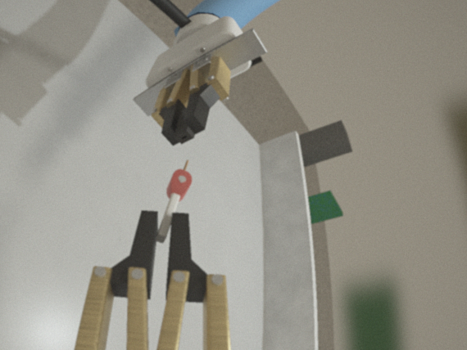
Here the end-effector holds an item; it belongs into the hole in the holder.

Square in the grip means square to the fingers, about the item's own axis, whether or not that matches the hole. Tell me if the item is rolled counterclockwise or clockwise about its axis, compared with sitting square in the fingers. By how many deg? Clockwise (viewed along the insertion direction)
Unclear from this view: probably between 53 deg clockwise and 2 deg clockwise. A closer look or another angle would help.
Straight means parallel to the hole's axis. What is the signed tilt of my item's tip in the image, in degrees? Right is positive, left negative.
7°
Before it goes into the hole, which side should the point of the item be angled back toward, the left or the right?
It should be angled back toward the left.
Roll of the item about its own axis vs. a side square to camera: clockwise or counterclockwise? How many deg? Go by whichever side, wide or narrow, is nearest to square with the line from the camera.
Unclear from this view: somewhere between 23 deg clockwise and 28 deg counterclockwise. A closer look or another angle would help.
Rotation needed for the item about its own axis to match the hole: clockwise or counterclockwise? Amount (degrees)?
Unclear from this view: somewhere between 46 deg clockwise and 5 deg counterclockwise. I'd look again from closer, or from another side.
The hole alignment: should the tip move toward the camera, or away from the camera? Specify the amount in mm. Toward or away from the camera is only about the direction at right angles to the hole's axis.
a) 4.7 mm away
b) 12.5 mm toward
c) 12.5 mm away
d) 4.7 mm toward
a
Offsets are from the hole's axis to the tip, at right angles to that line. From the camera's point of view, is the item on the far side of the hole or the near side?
The near side
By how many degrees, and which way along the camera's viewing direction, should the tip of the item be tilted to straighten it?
4° away from the camera
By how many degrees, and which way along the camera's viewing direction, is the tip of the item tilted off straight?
4° toward the camera
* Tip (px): (187, 161)
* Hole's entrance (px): (184, 137)
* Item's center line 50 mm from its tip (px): (162, 234)
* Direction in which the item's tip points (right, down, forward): [0.23, -0.81, 0.54]
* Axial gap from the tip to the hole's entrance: 28.3 mm
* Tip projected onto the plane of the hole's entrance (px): (192, 133)
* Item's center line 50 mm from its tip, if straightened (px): (174, 233)
